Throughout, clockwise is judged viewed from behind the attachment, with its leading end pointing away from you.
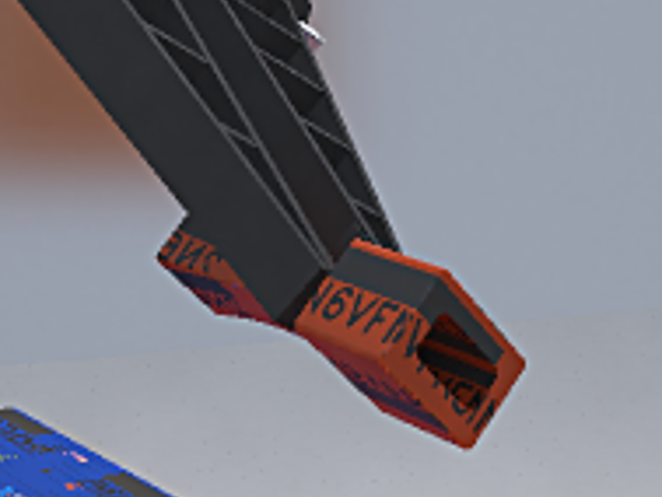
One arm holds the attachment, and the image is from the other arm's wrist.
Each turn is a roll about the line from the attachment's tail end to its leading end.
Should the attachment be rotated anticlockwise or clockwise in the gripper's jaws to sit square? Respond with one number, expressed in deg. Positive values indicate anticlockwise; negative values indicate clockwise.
-15.2
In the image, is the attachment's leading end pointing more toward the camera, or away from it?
toward
